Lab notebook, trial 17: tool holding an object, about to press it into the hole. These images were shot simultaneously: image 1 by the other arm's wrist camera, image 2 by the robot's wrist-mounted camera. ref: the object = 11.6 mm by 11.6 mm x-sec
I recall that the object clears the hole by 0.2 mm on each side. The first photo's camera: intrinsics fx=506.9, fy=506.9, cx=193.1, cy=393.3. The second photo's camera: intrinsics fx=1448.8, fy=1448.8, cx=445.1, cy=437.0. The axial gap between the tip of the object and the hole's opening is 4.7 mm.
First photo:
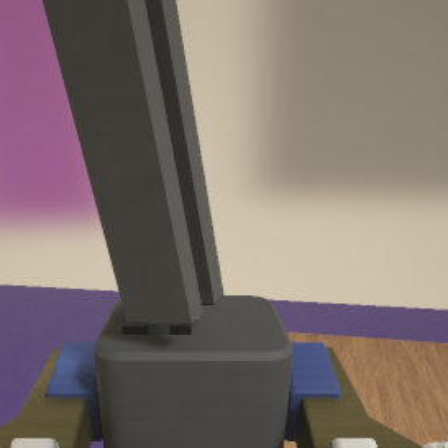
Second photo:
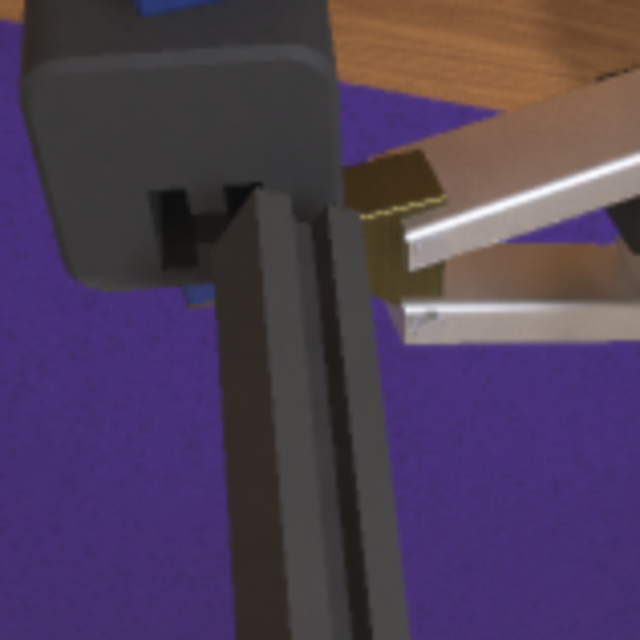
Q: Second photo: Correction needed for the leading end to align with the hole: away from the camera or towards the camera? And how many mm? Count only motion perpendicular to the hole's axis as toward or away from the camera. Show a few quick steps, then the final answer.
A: The second photo: leading end at (285,228), hole at (210,227)
The first photo: leading end at (177,311), hole at (157,321)
Let g be the gap along the axis, d the offset away from the second photo's camera, and s the offset to the right in the second photo
s ≈ 7.7 mm
In the second photo it looks 0.3 mm out along the axis: 0.7 g + 0.71 d - 0.02 s = 0.3
In the first photo it looks 3.2 mm across the axis (right is positive): -0.99 d - 0.11 s = 3.2
Solving: g = 4.8 mm, d = -4.1 mm
So: 4.1 mm away
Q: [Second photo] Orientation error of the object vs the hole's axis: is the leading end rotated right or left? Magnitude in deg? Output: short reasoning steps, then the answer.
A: Leading end at (285,228)
30 mm back along its center line: (308,491)
If it were straight, that would be at (307,461)
The difference has a component of 0.3 px right
At about 10.79 px/mm, that's 0.3 / 10.79 = 0.0 mm
Its rear end leans asin(0.0 / 30) = 0° that way
So: 0 deg
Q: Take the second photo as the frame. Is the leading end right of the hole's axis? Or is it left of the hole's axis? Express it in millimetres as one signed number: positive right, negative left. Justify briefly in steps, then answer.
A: Leading end at (285,228), hole at (210,227)
Gap along the axis ≈ 4.7 mm
Pushed straight in, it lands at (281,196)
Its miss has a component of 73.2 px right
Scale that way ≈ 9.48 px/mm
Offset = 73.2 / 9.48 = 7.7 mm
So: 7.7
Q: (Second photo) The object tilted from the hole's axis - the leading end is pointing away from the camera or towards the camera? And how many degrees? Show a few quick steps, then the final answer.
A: If it were straight, the object would be seen about 45° from end-on
It's seen about 56° from end-on
Its rear end leans 56 - 45 = 11° away from the camera, so its leading end points towards the camera
So: 11 deg towards
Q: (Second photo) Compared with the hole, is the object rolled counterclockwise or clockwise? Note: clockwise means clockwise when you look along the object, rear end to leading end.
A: clockwise
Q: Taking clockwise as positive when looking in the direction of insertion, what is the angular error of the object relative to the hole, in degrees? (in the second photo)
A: 27°
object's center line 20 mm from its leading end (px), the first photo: (148,177)
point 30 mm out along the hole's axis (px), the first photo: (150,132)
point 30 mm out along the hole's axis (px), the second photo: (222,452)
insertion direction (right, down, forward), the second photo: [-0.13, -0.80, 0.59]
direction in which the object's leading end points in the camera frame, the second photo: [-0.12, -0.89, 0.43]
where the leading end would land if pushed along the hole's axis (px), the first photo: (177,338)
